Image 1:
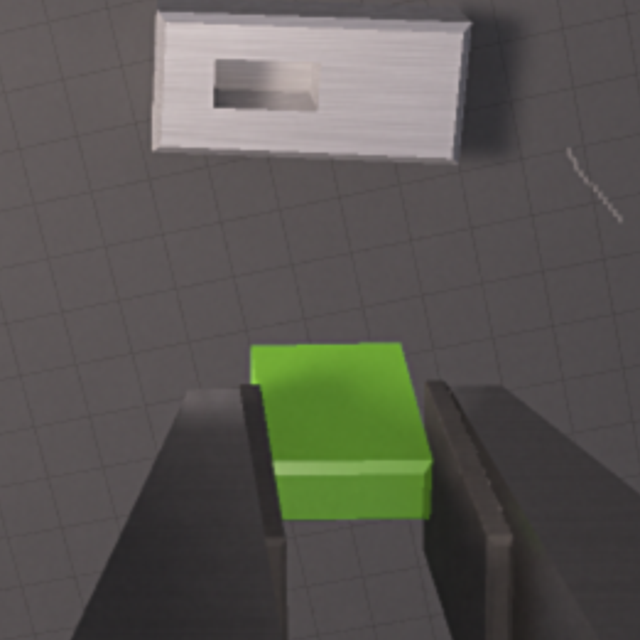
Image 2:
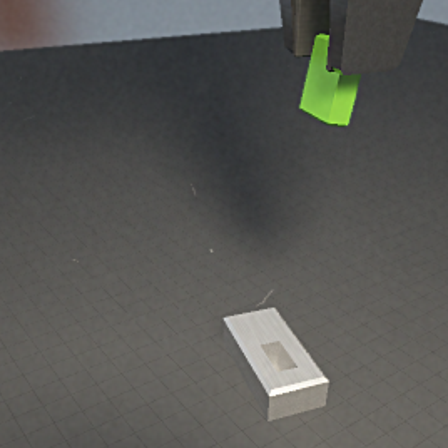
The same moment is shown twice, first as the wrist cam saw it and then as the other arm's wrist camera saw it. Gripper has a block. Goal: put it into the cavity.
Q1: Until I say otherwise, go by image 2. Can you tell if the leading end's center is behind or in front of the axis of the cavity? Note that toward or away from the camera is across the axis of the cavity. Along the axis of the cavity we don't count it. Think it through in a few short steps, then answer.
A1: Image 2: leading end at x=322, y=119, cavity at x=278, y=355
Image 1: leading end at x=324, y=367, cavity at x=266, y=85
Let g be the gap along the axis, d the offset away from image 2's camera, and s the offset to the right in image 2
s ≈ 7.3 mm
In image 2 it looks 67.7 mm out along the axis: 0.78 g + 0.63 d - 0.01 s = 67.7
In image 1 it looks -2.4 mm across the axis (right is positive): 0.69 d - 0.72 s = -2.4
Solving: g = 83.5 mm, d = 4.1 mm
Answer: Behind
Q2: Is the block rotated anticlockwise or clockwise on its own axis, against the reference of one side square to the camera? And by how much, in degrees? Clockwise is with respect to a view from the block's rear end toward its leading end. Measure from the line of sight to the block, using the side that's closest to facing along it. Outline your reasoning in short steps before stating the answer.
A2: Across its leading end, its midline runs from x=314, y=118 to x=329, y=120
Square to the camera, that would run from x=313, y=117 to x=331, y=121
So it's rolled about 35° anticlockwise
Answer: 35° anticlockwise
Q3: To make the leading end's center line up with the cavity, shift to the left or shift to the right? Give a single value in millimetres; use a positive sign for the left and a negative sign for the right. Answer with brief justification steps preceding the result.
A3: Leading end at x=322, y=119, cavity at x=278, y=355
Gap along the axis ≈ 84.2 mm
Pushed straight in, it lands at x=298, y=350
Its miss has a component of 19.7 px to the right
Scale that way ≈ 2.71 px/mm
Offset = 19.7 / 2.71 = 7.3 mm
Answer: +7.3
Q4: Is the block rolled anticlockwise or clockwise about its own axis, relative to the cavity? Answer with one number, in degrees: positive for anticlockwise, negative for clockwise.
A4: +4
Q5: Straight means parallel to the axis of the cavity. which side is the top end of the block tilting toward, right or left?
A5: right
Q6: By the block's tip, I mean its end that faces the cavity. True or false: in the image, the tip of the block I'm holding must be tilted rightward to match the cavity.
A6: True
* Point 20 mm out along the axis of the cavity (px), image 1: x=276, y=120
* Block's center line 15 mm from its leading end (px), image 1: x=341, y=459
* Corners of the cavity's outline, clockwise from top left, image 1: x=215, y=58, x=321, y=62, x=317, y=112, x=212, y=108
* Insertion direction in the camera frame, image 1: [0.08, -0.24, 0.97]
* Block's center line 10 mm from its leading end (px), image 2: x=331, y=81
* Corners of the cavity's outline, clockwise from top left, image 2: x=260, y=345, x=279, y=340, x=297, y=367, x=277, y=372
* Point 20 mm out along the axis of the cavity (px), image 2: x=281, y=311
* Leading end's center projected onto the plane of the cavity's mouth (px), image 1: x=265, y=136
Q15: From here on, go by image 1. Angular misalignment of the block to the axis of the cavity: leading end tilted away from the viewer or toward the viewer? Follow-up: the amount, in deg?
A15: 10° toward
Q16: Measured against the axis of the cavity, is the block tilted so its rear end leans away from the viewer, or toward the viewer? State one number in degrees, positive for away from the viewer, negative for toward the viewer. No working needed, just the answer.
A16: +10
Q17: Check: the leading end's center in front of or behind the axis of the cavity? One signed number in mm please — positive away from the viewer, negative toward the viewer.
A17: +8.0
